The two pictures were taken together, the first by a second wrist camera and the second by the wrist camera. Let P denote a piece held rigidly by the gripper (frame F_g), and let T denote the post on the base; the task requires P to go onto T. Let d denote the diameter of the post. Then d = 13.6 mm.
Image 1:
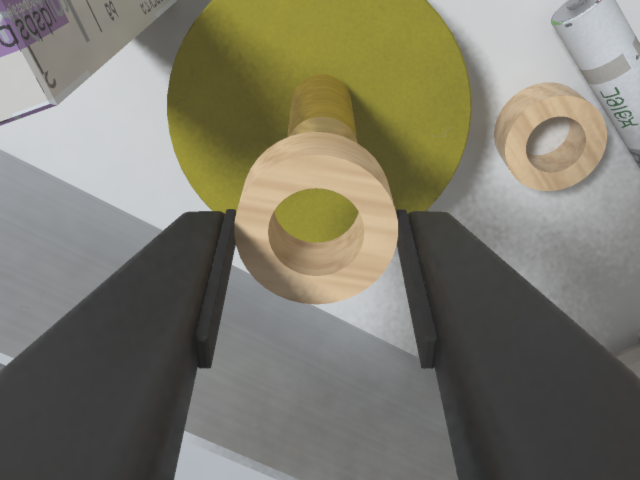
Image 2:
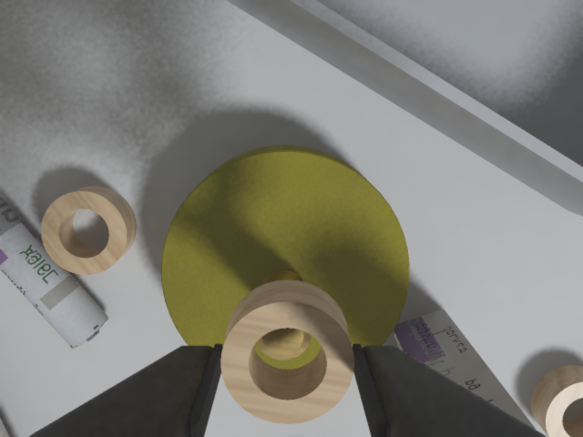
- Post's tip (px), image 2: [282, 335]

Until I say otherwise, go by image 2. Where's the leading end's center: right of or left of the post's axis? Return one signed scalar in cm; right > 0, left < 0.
+0.10
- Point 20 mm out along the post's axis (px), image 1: [323, 201]
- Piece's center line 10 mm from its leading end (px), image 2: [287, 358]
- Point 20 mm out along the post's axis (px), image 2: [282, 373]

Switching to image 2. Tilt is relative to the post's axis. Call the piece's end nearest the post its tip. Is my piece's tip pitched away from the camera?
No.

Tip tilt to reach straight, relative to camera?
3° away from the camera.
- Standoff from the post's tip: 1.16 cm

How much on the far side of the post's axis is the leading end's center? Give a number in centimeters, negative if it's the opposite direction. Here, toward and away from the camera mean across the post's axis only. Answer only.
-0.43

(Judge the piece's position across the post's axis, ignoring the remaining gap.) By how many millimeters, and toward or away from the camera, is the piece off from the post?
4.3 mm toward the camera.
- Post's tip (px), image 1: [322, 155]
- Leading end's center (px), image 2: [287, 336]
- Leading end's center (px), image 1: [316, 203]
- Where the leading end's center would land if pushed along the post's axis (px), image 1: [316, 177]
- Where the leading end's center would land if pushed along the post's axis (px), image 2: [287, 318]
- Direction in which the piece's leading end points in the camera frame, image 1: [0.00, -0.42, 0.91]
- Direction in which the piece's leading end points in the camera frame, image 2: [0.00, -0.23, 0.97]
